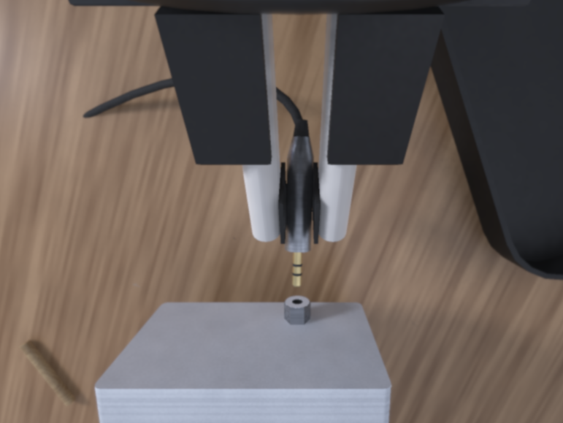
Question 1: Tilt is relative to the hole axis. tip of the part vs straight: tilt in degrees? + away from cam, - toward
-5°
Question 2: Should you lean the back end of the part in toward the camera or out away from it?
toward
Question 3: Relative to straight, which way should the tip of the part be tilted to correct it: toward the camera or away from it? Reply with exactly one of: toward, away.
away
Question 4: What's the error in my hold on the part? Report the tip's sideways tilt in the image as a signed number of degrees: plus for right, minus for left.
-2°
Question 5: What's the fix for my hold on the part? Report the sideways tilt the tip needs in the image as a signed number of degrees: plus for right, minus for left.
2°
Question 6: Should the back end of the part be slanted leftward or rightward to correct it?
It should be slanted leftward.
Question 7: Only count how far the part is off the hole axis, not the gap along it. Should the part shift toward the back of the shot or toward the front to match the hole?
Toward the back
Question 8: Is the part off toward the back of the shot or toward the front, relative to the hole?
Toward the front
